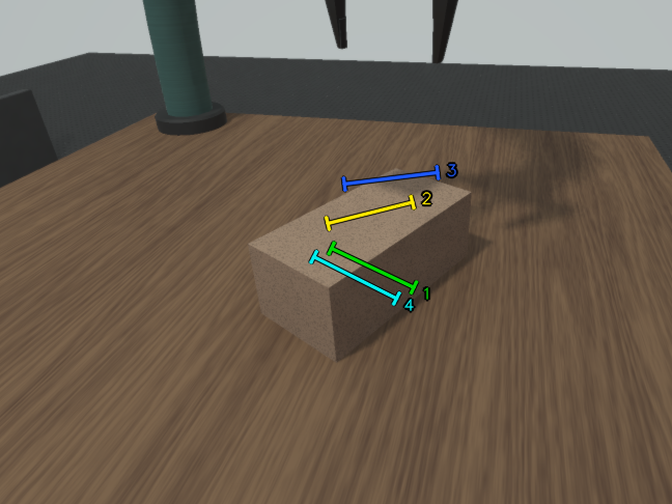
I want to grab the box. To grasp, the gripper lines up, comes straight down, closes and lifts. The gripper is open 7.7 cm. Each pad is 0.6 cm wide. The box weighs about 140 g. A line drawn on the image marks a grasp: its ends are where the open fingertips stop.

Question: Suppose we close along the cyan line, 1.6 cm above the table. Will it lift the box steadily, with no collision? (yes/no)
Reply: yes
